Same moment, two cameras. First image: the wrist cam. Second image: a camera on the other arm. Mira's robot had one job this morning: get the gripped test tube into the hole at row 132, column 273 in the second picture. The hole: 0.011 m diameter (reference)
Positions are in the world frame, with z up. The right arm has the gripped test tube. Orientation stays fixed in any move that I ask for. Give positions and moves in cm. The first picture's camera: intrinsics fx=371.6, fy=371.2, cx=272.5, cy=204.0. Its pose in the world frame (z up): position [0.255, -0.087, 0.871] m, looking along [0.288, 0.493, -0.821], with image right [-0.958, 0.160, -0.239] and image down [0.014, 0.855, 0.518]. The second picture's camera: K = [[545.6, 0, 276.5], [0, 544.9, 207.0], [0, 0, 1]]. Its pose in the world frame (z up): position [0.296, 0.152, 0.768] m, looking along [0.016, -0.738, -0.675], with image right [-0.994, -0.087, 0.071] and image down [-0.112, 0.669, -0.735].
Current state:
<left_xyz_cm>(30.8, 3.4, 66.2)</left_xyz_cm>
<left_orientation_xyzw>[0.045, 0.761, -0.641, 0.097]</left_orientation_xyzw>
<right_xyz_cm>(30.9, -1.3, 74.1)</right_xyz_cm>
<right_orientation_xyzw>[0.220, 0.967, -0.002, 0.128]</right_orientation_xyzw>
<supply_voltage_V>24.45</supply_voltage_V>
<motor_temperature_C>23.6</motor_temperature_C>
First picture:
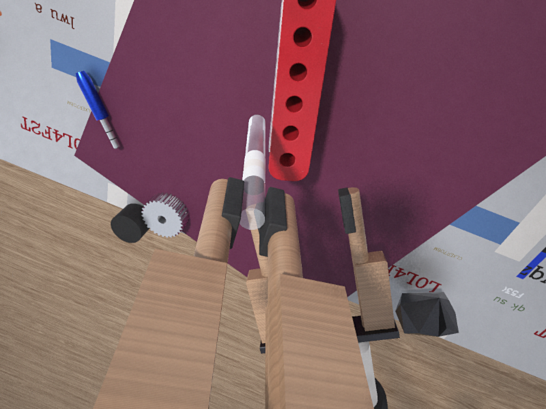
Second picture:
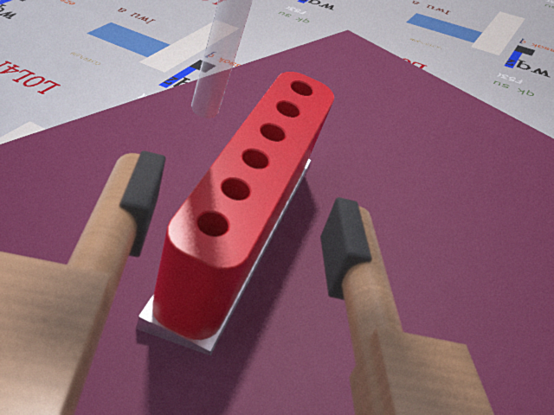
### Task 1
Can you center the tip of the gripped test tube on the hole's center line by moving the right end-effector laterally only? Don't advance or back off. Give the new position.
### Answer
(28.0, -3.4, 73.6)

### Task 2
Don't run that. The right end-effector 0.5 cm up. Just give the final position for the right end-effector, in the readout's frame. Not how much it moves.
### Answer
(30.9, -1.3, 74.6)

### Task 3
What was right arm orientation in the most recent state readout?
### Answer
[0.220, 0.967, -0.002, 0.128]
